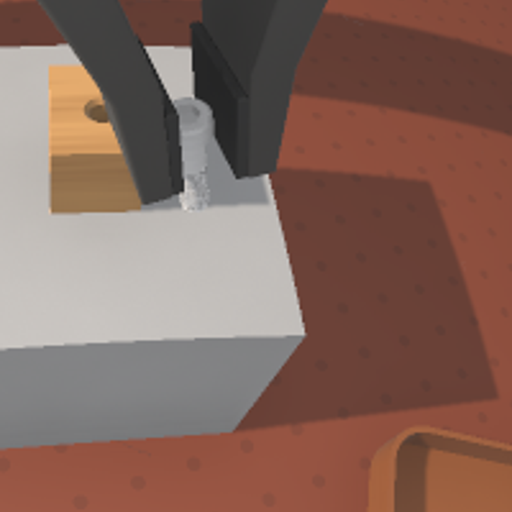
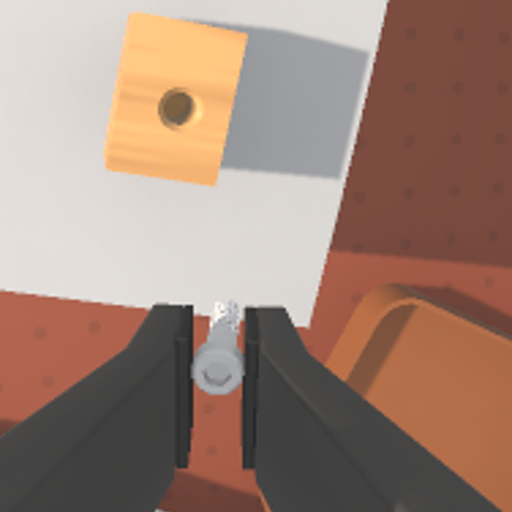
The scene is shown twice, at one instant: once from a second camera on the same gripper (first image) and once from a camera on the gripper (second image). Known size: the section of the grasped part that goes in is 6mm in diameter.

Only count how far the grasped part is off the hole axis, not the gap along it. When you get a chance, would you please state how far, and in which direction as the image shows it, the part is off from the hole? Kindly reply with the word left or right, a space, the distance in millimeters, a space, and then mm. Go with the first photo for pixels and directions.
right 25 mm

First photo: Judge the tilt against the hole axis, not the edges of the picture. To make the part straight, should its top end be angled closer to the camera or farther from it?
It should be angled farther from the camera.

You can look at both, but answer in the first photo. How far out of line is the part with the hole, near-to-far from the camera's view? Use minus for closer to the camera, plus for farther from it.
-35 mm

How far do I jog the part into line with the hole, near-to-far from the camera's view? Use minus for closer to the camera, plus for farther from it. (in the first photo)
+35 mm

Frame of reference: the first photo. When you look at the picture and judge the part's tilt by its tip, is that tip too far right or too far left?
The tip is too far right.

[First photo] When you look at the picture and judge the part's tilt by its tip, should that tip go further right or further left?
The tip should go further left.
